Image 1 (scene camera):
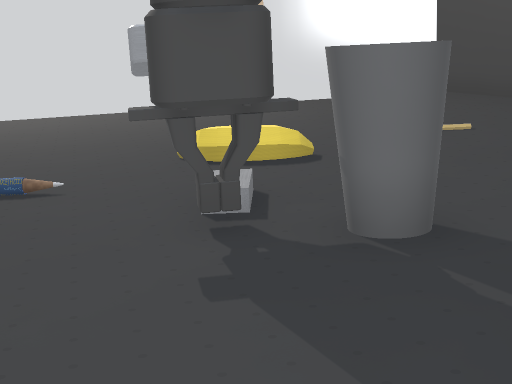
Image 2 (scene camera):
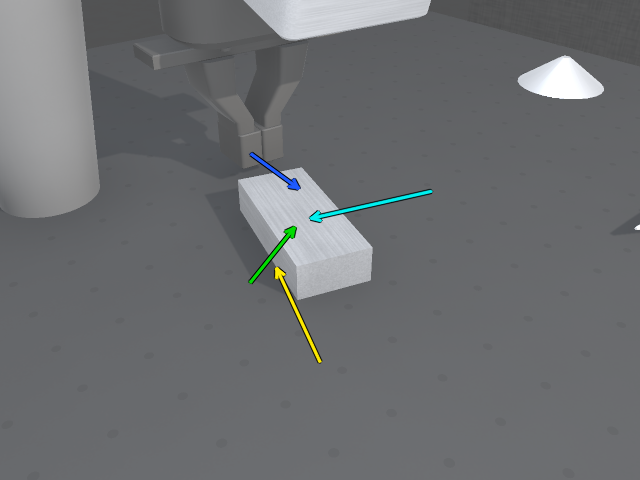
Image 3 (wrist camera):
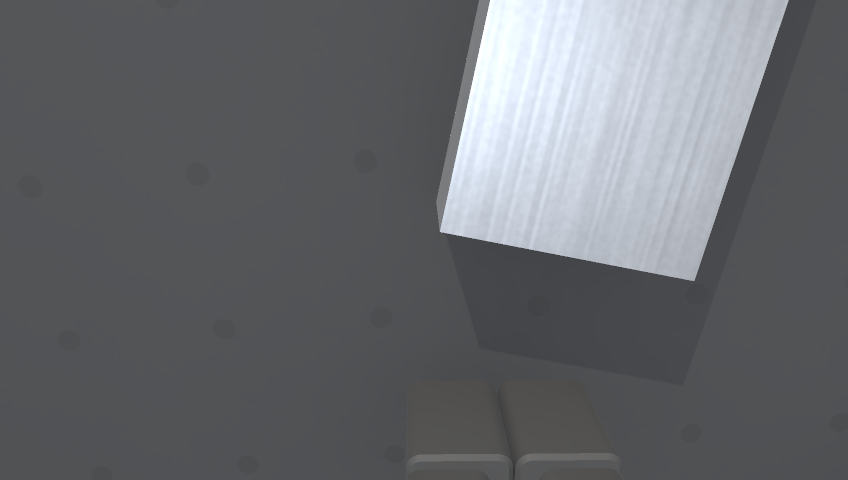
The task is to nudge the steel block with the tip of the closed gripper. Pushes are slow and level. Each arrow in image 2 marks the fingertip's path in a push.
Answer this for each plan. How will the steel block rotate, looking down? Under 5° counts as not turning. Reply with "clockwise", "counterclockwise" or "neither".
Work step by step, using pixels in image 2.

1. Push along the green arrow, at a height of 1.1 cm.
Center of mass: [299, 226]
Path: [250, 282] to [294, 228]
Looking along the push, its line passes 0.1 cm right of the center of mass.
The fingertip meets that side 45° from head-on, so it slides along it, and the force ends up right of the center of mass.
That turns it counterclockwise.
Answer: counterclockwise
